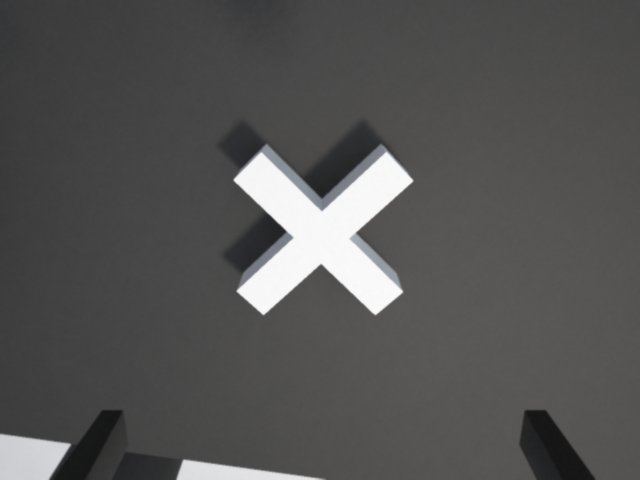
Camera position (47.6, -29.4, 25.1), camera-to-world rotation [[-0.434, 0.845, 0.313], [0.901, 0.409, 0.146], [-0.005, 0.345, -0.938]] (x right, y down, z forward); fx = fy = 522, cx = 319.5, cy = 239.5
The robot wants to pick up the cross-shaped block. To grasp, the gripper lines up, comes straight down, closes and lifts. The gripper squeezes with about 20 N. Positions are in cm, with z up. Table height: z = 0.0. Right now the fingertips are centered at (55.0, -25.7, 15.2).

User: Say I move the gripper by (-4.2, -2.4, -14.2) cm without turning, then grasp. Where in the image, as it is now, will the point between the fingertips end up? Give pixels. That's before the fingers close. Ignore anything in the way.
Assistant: (315, 128)

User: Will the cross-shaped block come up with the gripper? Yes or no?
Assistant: No

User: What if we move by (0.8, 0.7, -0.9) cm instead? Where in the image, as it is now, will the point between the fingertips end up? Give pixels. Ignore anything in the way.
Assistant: (332, 436)

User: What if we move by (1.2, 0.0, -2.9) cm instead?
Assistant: (304, 391)

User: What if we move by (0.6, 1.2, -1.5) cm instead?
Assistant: (354, 423)
